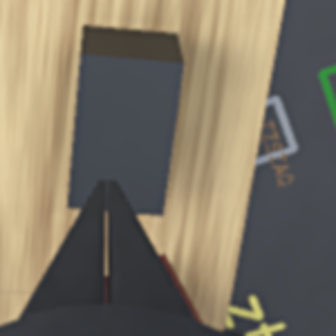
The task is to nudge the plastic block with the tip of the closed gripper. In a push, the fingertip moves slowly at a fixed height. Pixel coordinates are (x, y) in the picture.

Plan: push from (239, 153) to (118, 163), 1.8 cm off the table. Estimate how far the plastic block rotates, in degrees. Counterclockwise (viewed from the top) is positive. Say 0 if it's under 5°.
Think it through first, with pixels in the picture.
In the picture, it goes mostly left.
The center of mass is at (122, 119). Projected to the push's height, it's at (122, 124).
The push's line passes below the center of mass.
Pushing left, below the center of mass, turns it clockwise.
Answer: -30
